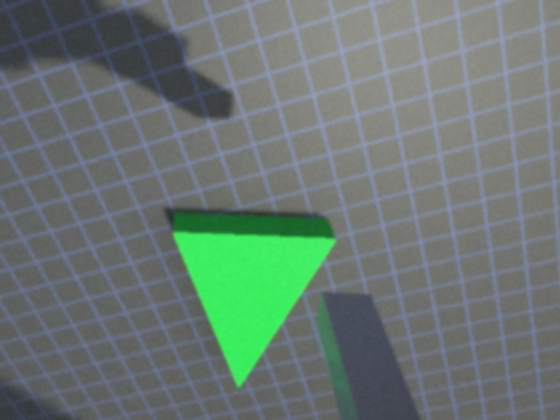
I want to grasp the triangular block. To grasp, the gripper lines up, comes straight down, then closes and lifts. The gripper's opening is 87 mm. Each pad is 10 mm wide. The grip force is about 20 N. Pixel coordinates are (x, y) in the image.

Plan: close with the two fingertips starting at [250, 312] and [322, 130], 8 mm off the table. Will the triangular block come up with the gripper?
No.
